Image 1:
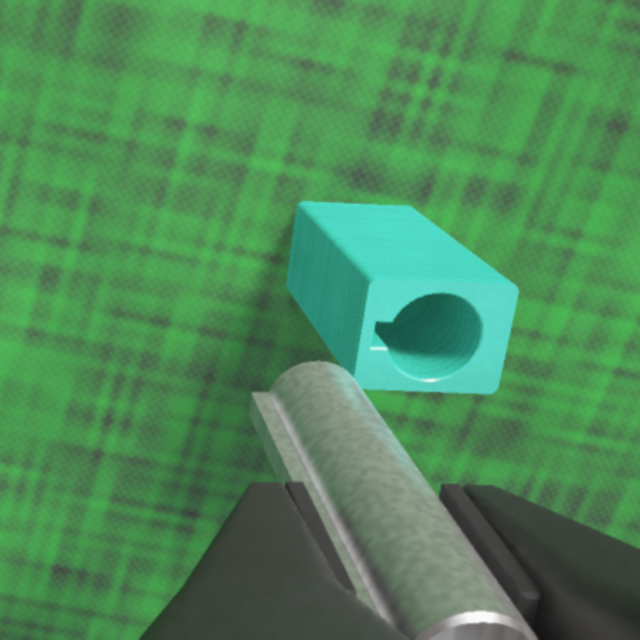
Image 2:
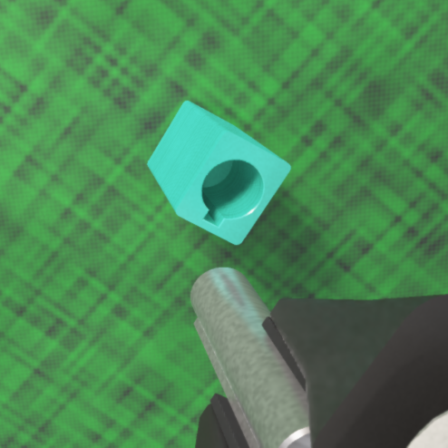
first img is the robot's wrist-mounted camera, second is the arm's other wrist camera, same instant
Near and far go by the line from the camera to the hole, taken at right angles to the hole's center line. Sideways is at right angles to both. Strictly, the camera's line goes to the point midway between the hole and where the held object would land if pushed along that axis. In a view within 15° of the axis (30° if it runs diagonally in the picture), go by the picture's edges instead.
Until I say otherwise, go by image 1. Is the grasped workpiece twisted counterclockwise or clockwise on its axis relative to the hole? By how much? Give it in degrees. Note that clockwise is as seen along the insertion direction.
Counterclockwise, 1.6 deg
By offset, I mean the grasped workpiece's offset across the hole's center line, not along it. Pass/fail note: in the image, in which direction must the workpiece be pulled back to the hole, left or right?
Right
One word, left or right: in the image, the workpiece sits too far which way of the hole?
left
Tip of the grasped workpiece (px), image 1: (312, 402)
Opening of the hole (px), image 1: (434, 337)
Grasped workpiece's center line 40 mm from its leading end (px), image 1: (416, 582)
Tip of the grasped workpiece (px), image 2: (219, 293)
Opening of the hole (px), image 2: (232, 189)
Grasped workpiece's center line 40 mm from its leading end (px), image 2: (285, 406)
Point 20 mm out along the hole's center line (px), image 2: (261, 220)
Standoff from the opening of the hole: 10.3 mm
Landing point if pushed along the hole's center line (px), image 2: (208, 273)
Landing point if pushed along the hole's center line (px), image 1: (293, 371)
